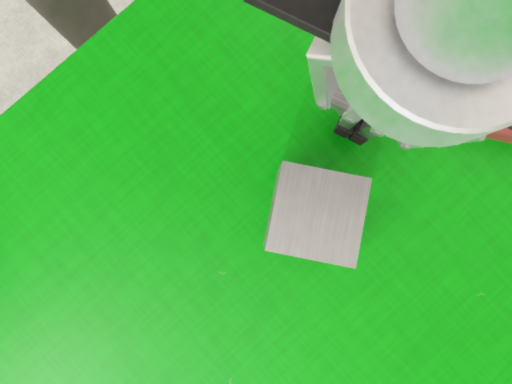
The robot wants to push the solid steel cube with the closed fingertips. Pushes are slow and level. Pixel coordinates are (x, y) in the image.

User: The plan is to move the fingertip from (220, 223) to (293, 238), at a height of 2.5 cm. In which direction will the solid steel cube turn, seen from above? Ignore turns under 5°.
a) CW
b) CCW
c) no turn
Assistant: b
